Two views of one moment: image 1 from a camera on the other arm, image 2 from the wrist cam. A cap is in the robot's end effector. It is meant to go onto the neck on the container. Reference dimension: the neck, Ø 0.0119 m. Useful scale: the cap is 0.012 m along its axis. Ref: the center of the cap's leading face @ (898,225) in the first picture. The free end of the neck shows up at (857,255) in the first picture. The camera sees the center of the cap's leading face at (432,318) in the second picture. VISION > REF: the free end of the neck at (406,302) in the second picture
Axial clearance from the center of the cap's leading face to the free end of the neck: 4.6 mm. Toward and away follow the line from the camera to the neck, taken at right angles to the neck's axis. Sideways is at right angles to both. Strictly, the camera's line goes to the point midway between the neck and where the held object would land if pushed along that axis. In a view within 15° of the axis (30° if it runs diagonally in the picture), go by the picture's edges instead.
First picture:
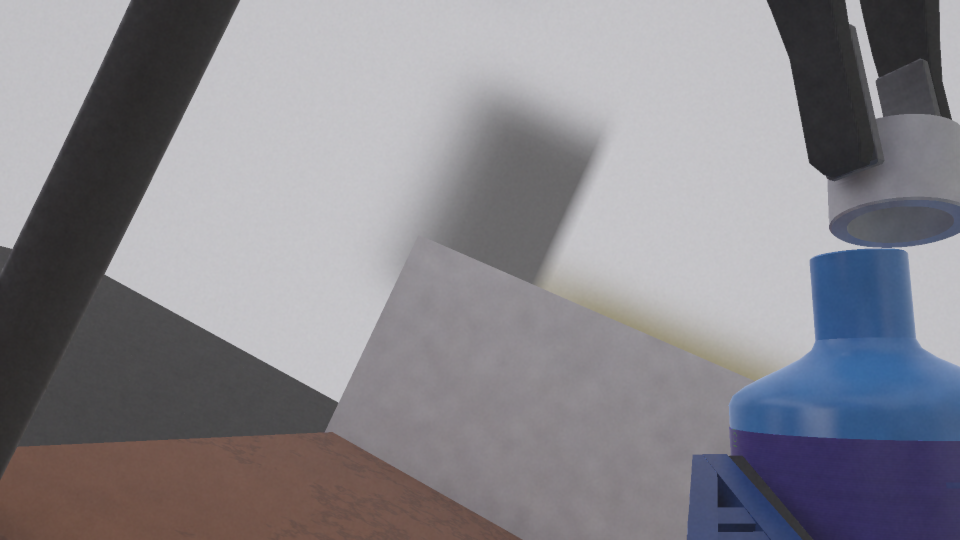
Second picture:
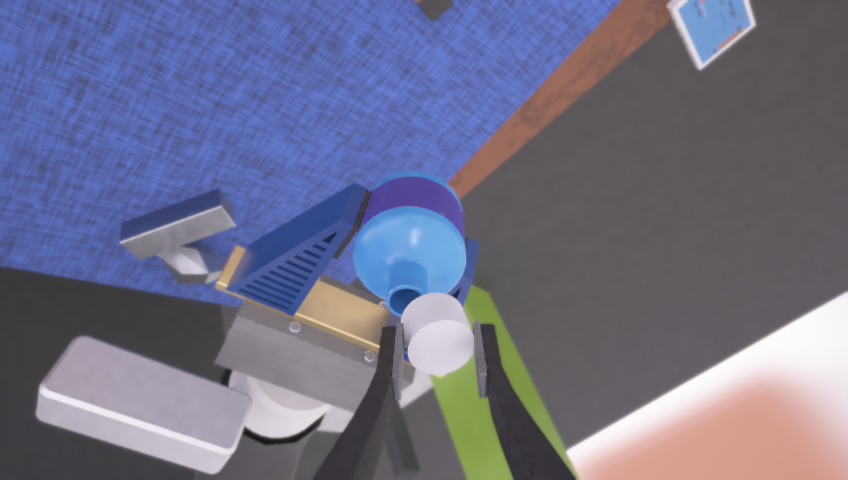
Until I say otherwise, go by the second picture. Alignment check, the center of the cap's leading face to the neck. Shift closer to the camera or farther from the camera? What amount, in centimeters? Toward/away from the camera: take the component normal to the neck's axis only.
Closer, 0.2 cm
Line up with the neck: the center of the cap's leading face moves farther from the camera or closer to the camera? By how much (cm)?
Closer, 0.2 cm
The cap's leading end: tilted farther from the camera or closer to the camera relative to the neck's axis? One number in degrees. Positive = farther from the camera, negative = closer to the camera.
+5
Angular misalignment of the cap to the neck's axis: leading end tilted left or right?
Left
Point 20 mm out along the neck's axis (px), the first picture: (845,114)
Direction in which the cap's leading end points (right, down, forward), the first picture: [-0.12, 0.94, -0.32]
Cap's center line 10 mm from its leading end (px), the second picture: (439,341)
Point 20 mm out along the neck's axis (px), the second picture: (403,354)
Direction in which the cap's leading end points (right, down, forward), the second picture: [-0.18, -0.48, 0.86]
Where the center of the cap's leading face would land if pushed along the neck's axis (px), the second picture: (432,307)
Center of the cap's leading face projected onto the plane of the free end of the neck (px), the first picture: (901,257)
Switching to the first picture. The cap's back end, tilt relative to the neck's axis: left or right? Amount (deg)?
Right, 1°
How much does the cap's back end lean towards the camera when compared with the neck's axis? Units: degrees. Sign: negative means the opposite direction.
-12
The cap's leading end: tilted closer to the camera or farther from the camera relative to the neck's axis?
Closer
